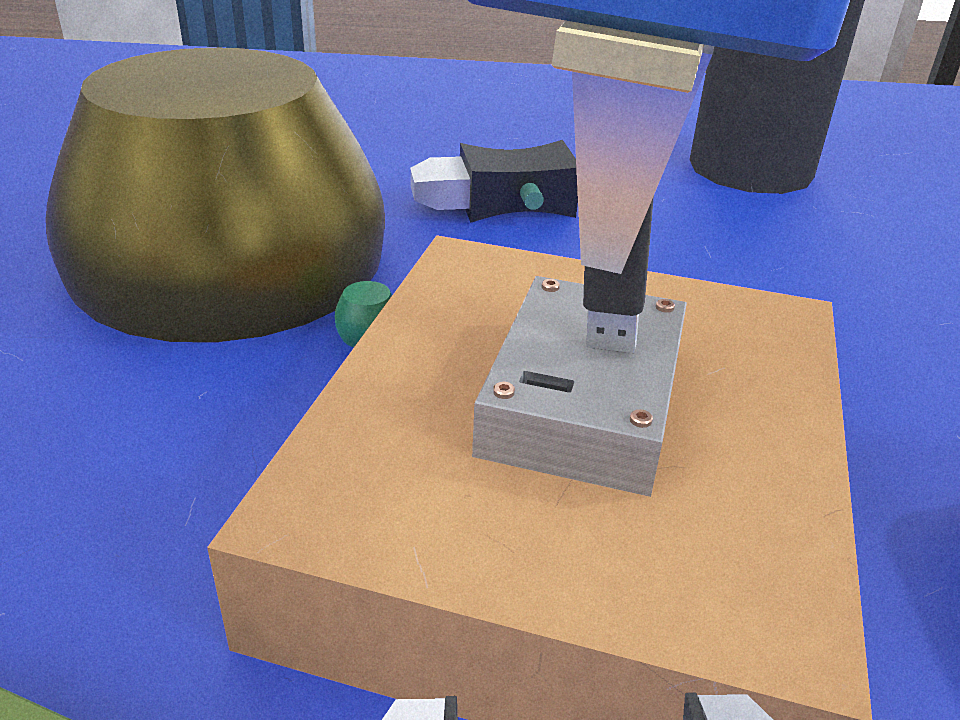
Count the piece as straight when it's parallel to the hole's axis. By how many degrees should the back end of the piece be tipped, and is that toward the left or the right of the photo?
4°, toward the right.
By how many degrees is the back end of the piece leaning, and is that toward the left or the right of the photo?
4°, toward the left.
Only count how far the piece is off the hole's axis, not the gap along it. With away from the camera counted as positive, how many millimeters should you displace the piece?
-18 mm
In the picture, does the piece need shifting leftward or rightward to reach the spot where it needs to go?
It needs shifting leftward.
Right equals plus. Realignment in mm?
-14 mm
